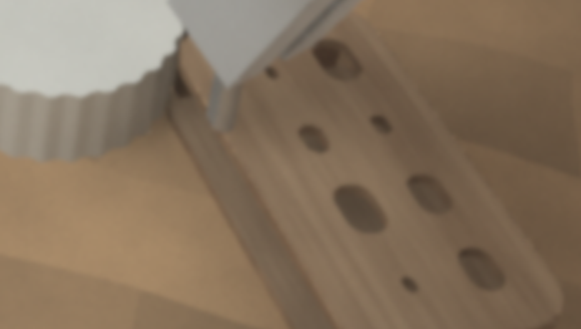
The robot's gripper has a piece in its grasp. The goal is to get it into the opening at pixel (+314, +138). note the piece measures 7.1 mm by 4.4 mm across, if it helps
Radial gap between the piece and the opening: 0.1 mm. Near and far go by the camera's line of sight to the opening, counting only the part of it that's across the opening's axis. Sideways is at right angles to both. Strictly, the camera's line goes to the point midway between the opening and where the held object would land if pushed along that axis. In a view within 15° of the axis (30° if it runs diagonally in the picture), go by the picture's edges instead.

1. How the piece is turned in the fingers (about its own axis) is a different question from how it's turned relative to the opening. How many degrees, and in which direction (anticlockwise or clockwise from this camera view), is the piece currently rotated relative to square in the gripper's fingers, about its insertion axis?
20°, clockwise

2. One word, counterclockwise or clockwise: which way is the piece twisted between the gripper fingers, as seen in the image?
clockwise

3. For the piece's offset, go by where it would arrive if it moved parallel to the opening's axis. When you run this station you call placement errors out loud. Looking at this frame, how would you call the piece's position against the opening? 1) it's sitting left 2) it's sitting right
1

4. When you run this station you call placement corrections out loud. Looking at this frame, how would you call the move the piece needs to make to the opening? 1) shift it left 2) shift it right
2

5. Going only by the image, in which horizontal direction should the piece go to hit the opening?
Rightward
